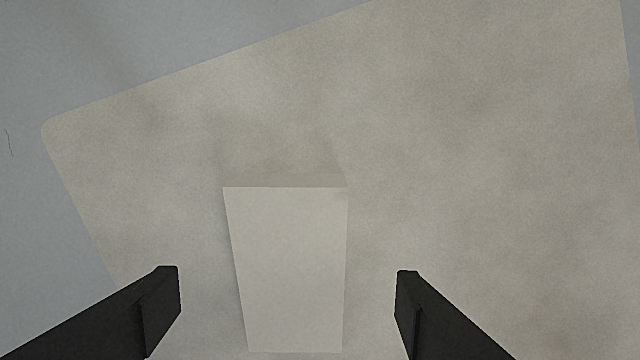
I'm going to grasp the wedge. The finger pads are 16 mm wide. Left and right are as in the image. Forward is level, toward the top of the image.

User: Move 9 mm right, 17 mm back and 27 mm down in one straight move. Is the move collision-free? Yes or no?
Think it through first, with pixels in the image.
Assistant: Path of the gripper's tip: [287, 291] to [314, 292]
Height above the table: 64 mm to 37 mm
Nothing is in the way.
Answer: Yes

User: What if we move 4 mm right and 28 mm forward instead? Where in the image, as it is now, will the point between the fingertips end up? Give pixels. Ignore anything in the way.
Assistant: [296, 216]

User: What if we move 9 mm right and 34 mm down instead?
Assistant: [315, 252]

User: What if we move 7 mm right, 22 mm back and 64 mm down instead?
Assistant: [312, 265]

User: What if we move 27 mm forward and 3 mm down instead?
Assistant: [286, 217]
